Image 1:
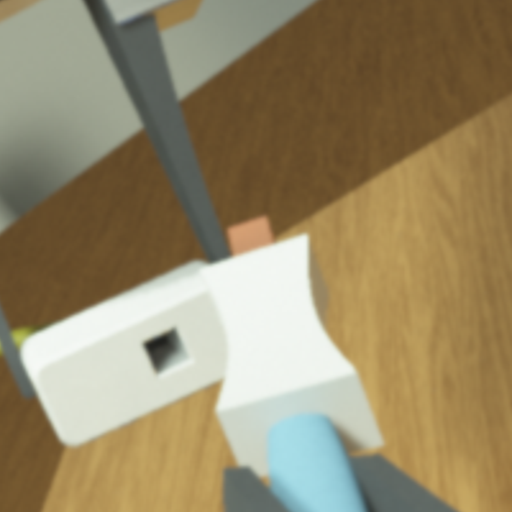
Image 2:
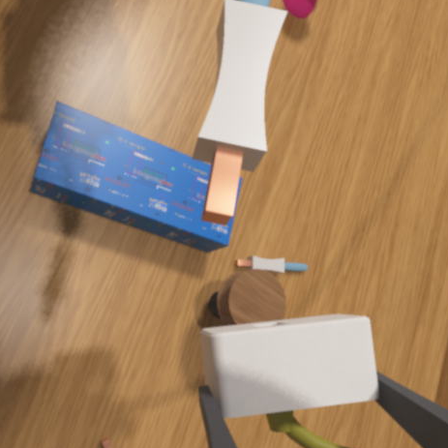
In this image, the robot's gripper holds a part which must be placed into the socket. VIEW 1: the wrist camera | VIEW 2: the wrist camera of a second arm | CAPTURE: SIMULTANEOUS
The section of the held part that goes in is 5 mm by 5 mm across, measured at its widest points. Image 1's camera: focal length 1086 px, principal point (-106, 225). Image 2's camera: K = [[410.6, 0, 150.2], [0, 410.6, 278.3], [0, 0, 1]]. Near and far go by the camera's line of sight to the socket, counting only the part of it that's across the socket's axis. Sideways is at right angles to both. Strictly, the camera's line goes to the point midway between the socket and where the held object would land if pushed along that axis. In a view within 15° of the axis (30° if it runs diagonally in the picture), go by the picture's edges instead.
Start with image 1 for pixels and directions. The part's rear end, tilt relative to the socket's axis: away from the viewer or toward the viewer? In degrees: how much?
Toward, 2°
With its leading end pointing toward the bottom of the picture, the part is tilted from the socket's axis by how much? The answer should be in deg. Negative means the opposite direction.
-20
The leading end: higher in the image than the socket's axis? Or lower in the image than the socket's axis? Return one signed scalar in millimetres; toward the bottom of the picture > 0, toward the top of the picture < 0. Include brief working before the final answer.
Leading end at (253, 238), socket at (167, 352)
Gap along the axis ≈ 22.3 mm
Pushed straight in, it lands at (205, 221)
Its miss has a component of 131.4 px toward the top of the picture
Scale that way ≈ 6.54 px/mm
Offset = 131.4 / 6.54 = 20.1 mm
Answer: -20.1
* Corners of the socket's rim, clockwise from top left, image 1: (142, 343), (176, 327), (191, 360), (157, 376)
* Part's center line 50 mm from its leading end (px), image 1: (305, 453)
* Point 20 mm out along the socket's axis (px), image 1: (203, 383)
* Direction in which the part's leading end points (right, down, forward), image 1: [0.20, -0.38, 0.90]
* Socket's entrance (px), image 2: (269, 324)
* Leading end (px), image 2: (216, 218)
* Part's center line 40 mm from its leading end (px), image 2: (246, 43)
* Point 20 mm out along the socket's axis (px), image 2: (259, 237)
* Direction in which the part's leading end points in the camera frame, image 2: [-0.20, 0.95, -0.23]
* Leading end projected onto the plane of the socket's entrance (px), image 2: (229, 337)
